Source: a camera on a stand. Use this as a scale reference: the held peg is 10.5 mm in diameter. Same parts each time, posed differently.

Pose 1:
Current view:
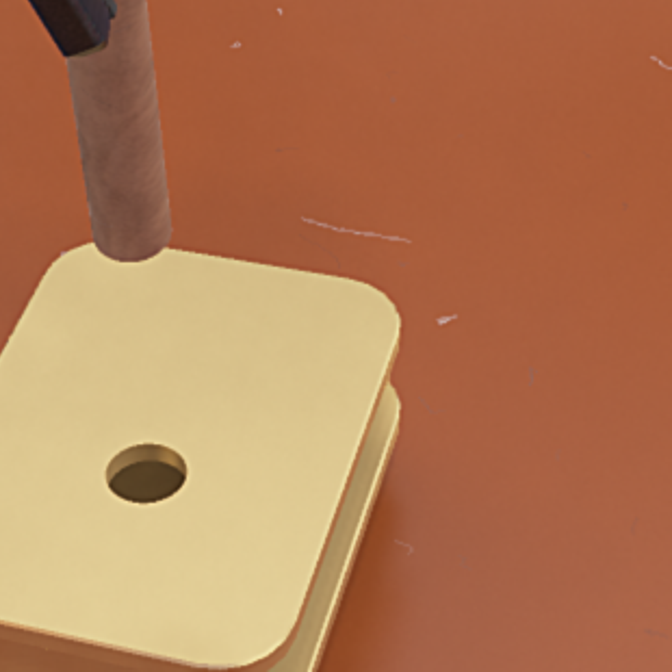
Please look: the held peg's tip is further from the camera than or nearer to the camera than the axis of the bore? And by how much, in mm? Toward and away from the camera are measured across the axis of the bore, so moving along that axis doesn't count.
nearer, 3 mm
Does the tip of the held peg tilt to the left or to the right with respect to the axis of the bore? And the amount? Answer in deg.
right, 1 degree
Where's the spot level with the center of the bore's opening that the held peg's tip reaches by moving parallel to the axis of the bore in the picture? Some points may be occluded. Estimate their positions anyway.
[155, 485]
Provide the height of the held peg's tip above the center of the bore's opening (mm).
48 mm

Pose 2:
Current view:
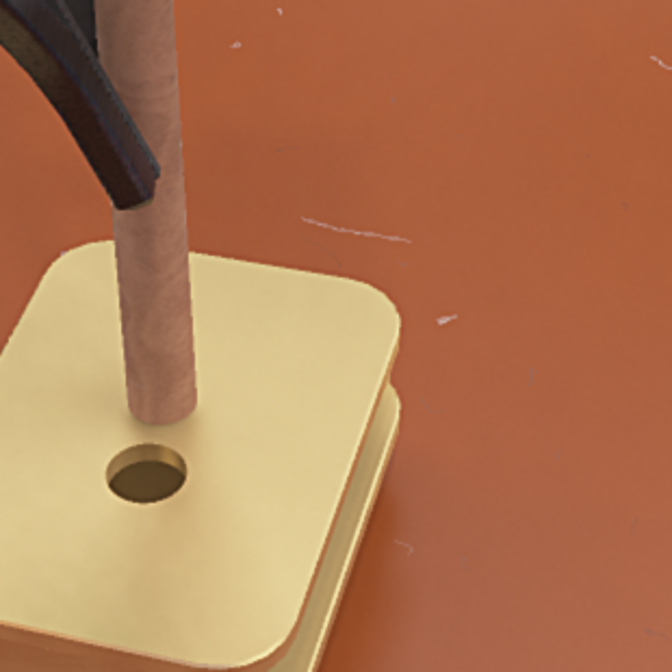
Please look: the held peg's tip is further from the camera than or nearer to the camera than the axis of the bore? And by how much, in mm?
further, 14 mm
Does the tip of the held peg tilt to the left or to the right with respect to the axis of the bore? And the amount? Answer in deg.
left, 1 degree
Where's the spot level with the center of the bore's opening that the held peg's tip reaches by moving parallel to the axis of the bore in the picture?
[162, 403]
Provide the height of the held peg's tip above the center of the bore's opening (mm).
0 mm

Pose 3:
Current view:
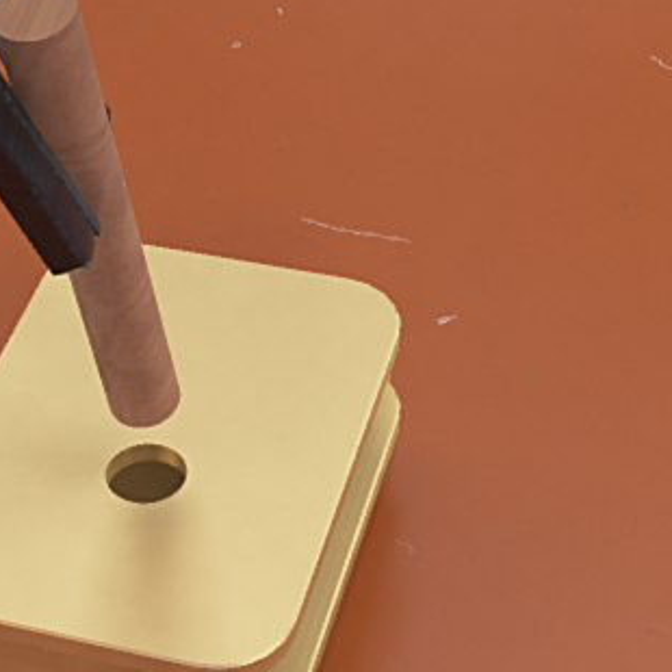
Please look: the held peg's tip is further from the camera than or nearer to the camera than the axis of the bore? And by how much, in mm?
further, 3 mm
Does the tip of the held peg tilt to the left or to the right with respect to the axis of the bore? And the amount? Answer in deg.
right, 6 degrees
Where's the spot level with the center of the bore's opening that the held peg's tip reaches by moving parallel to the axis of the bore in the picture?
[150, 456]
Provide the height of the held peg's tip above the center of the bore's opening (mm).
12 mm

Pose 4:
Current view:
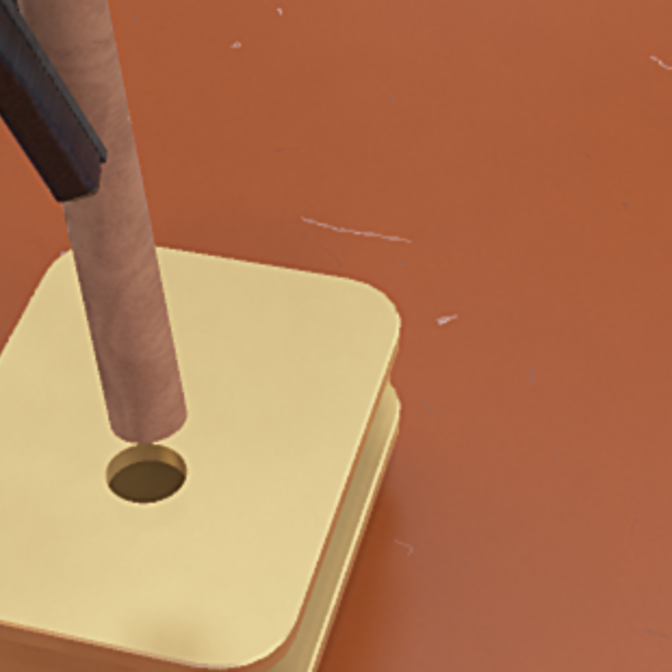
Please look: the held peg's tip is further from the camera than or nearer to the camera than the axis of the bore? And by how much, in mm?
nearer, 15 mm
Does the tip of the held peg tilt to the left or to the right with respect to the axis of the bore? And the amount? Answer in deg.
right, 5 degrees
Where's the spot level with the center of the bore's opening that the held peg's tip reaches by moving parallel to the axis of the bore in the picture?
[160, 547]
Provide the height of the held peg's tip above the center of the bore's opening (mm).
25 mm

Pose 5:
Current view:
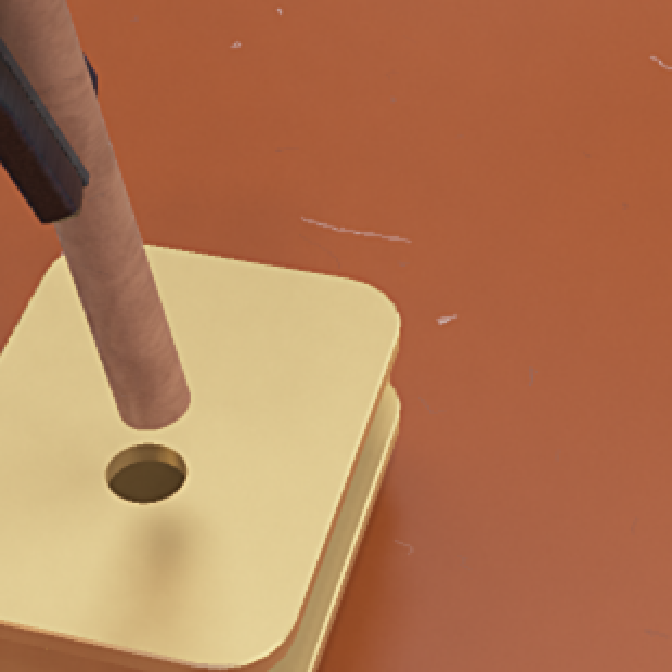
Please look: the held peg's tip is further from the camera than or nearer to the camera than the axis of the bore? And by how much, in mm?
0 mm
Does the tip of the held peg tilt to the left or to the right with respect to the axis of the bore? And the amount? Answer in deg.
right, 10 degrees
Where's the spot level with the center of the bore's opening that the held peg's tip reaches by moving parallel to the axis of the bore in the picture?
[161, 473]
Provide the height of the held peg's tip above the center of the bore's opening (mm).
14 mm

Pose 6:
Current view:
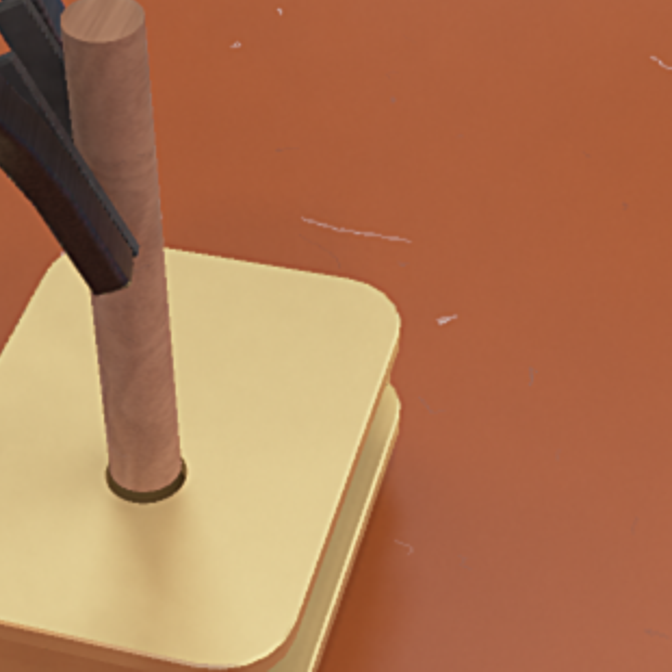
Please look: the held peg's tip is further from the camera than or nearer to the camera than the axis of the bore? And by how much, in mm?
0 mm
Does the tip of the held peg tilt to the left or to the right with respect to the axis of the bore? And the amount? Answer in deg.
0 degrees
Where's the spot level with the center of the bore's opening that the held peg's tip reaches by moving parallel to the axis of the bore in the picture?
[146, 473]
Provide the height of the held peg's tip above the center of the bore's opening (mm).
2 mm
